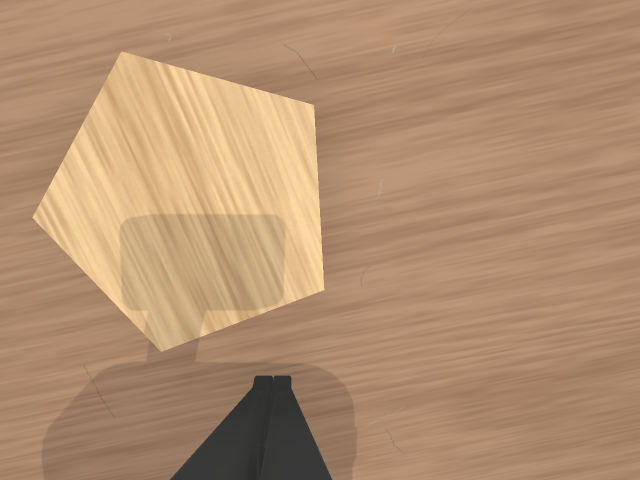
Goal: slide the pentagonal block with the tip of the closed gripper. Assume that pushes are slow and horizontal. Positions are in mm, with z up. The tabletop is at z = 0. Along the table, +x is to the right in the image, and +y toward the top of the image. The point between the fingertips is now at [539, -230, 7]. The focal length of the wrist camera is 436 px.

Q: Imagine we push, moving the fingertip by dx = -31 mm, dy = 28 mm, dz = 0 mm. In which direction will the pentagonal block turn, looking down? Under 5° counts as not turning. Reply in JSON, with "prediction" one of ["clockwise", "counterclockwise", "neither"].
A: {"prediction": "clockwise"}
